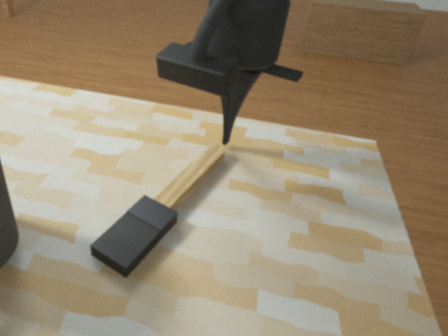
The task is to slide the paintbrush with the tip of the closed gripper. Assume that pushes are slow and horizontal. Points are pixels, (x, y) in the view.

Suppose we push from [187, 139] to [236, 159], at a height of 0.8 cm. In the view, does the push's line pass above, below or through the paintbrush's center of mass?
Above it

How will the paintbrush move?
It slides, and turns clockwise by about 15° (seen from above).
